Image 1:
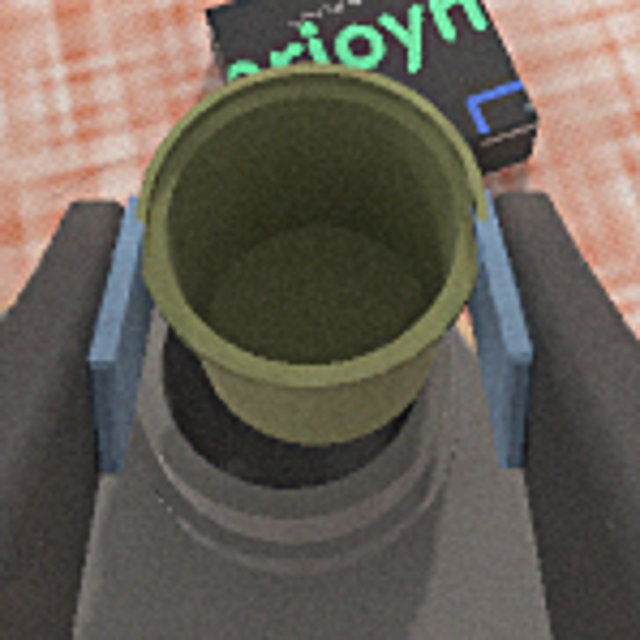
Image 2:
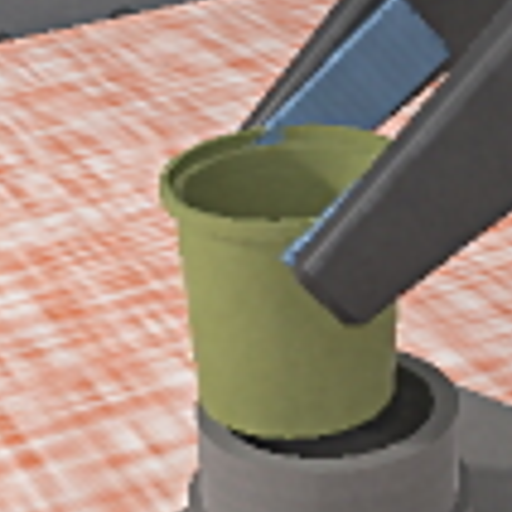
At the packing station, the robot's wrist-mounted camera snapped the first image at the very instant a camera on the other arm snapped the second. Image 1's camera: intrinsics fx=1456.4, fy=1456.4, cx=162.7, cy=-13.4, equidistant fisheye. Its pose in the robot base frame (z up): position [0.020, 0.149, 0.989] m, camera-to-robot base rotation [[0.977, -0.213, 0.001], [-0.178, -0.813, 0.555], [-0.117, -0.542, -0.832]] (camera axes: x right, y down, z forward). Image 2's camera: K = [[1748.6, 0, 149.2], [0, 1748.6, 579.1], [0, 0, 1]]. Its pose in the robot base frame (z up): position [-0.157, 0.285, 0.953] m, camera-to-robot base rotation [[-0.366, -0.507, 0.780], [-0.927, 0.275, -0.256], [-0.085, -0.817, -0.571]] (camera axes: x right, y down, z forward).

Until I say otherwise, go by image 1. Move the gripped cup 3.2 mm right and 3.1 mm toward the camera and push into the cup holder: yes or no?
No. That move goes the wrong way. Shift the gripped cup 3.2 mm left and 3.1 mm toward the camera. Then guide it straight in.
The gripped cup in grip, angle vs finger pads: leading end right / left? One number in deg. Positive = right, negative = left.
1
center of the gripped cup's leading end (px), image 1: (318, 329)
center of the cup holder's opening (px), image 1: (291, 363)
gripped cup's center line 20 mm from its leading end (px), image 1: (313, 260)
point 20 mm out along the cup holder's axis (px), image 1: (283, 297)
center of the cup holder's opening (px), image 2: (326, 403)
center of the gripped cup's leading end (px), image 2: (295, 388)
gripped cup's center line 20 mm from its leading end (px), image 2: (290, 249)
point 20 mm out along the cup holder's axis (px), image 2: (321, 263)
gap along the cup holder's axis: 1.1 mm
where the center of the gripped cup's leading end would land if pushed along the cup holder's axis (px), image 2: (296, 396)
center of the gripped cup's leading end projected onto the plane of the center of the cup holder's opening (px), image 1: (318, 333)
